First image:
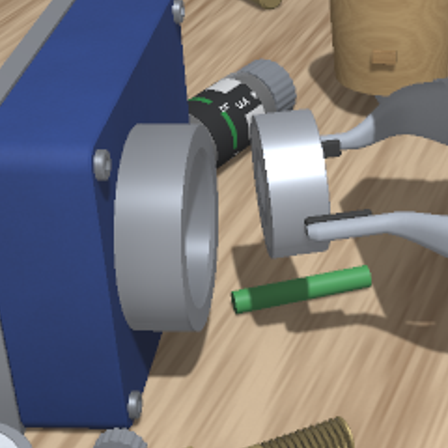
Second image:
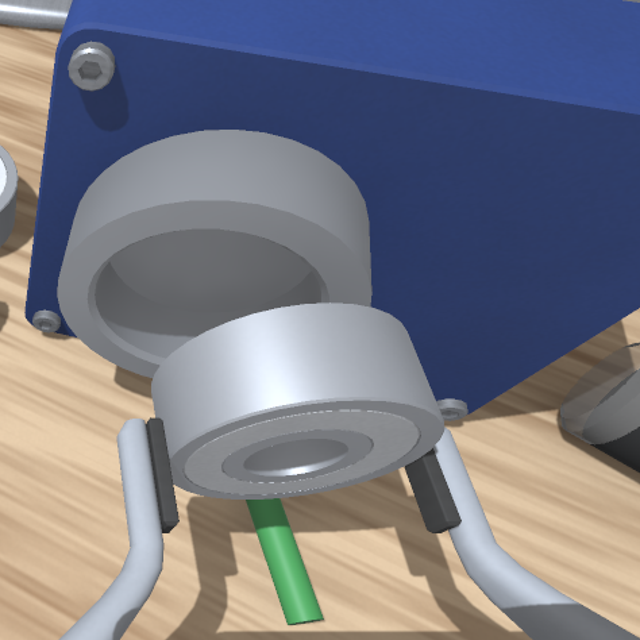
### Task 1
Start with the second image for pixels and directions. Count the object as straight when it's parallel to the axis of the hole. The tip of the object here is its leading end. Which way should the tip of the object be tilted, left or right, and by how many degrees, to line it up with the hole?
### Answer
Right, 15 degrees
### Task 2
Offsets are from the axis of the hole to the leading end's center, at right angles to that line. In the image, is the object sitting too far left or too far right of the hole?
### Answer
Right
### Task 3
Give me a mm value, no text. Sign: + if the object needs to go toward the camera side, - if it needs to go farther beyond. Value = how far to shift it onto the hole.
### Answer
-2.5
